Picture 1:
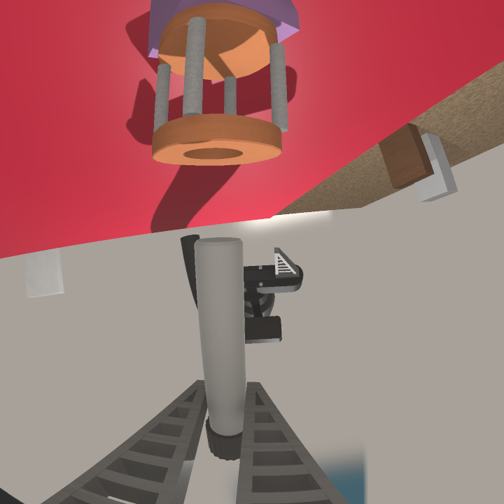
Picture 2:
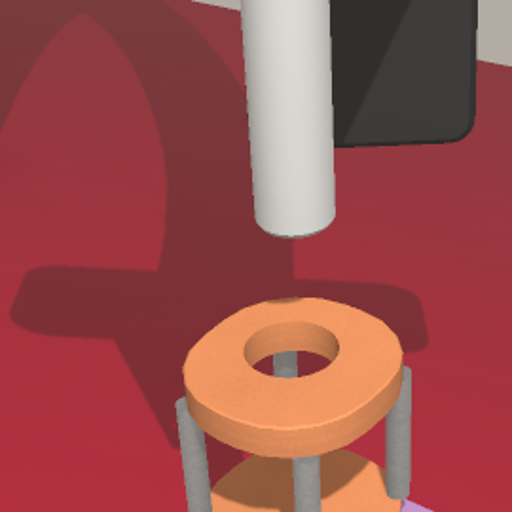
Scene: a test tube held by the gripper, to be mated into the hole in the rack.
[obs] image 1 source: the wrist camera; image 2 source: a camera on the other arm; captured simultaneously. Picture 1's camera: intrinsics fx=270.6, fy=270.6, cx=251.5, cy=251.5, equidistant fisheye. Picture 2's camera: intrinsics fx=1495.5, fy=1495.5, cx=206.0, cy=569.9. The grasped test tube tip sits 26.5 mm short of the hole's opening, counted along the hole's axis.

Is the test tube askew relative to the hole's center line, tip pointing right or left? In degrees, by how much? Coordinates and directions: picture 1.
right, 0.2 degrees
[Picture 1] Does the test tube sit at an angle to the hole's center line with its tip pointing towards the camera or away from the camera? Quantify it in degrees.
away, 0.8 degrees
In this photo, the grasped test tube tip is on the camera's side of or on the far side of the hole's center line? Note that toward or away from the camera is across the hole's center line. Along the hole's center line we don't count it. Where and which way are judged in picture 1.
camera's side
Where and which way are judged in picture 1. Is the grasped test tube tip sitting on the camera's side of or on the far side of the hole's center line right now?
camera's side
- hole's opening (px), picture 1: (213, 154)
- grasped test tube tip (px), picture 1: (218, 239)
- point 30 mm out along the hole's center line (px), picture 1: (214, 249)
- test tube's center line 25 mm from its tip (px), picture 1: (221, 317)
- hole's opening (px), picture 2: (291, 349)
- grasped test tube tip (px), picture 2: (295, 219)
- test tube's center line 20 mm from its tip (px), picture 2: (290, 118)
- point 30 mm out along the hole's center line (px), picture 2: (283, 213)
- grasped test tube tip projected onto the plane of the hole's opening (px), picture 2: (301, 338)
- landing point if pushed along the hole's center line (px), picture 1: (217, 151)
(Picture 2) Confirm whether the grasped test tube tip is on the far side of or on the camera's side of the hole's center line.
far side
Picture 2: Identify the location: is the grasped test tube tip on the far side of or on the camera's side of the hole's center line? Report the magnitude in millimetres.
far side, 3 mm
